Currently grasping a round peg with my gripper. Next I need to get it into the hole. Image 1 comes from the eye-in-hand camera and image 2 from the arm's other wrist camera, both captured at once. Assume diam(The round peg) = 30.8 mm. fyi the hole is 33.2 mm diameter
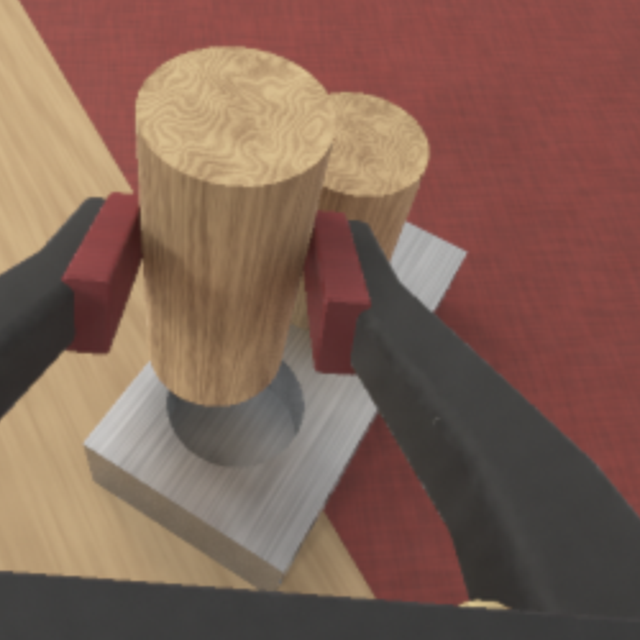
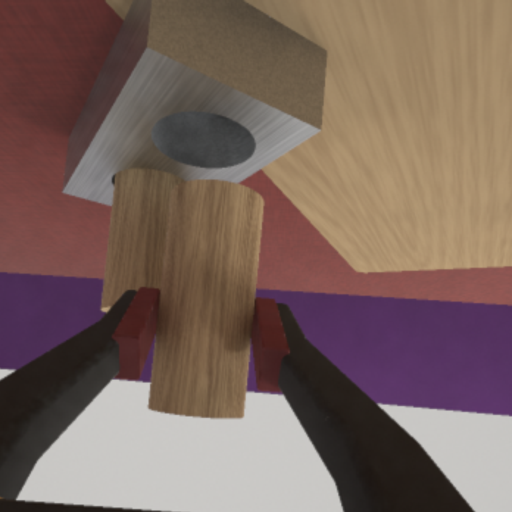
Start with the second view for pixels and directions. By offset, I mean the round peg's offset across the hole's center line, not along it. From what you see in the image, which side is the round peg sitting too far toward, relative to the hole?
The right

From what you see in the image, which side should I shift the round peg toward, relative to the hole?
The left

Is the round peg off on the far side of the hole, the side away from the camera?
Yes

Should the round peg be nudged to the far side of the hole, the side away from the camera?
No

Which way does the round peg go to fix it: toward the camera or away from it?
Toward the camera, 5.9 mm.
